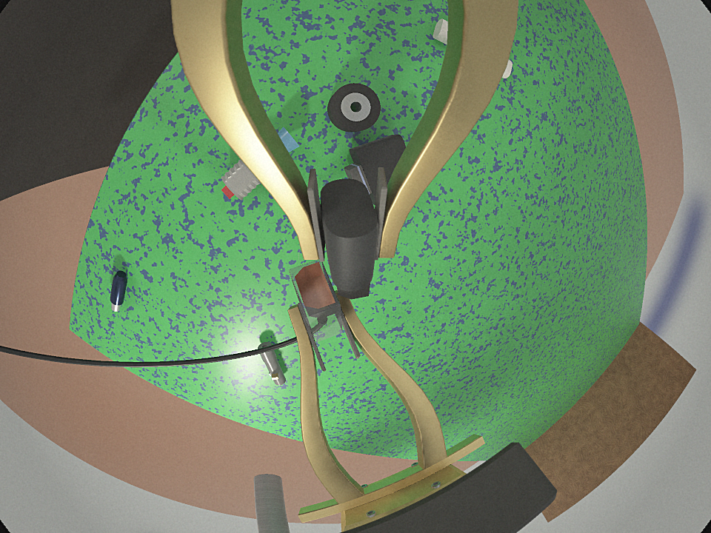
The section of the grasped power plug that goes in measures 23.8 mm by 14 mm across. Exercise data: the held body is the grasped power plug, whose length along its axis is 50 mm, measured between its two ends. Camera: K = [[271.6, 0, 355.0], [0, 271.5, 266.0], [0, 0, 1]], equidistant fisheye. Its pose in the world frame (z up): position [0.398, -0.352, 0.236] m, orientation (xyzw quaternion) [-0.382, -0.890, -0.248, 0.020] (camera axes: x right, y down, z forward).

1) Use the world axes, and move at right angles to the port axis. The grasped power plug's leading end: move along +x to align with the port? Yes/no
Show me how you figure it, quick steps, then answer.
Move right ≈ -18.2 mm, along [-0.77, 0.63, 0.08]
Move farther from the camera ≈ -1.8 mm, along [-0.41, -0.39, -0.83]
x: -18.2 × -0.77 + -1.8 × -0.41 = 14.8 mm
Answer: Yes

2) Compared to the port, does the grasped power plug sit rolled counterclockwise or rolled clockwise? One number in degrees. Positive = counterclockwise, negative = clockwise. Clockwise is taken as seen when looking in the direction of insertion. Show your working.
Across its leading end, its midline runs from x=335, y=280 to x=363, y=275
Matched to the port, that would run from x=336, y=282 to x=362, y=273
So it's rolled about 10° clockwise
Answer: -10

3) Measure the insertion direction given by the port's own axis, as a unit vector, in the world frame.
[0.49, 0.67, -0.56]

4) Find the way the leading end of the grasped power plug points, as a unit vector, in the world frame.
[0.50, 0.69, -0.52]

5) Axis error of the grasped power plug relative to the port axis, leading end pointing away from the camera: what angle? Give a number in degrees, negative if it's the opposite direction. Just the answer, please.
-2

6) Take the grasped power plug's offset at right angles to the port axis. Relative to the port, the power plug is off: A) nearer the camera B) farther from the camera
B

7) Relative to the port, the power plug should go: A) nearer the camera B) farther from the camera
A

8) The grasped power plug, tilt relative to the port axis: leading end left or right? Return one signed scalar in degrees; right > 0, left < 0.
0
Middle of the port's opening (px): x=313, y=286
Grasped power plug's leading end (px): x=349, y=277
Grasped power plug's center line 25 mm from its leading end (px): x=348, y=248
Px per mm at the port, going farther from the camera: 1.8
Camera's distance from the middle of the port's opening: 13.4 cm
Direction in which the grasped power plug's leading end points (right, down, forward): [-0.01, 0.53, 0.85]
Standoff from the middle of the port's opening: 0.6 mm
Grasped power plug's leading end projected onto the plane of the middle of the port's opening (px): x=349, y=278
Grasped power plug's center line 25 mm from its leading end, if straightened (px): x=349, y=249
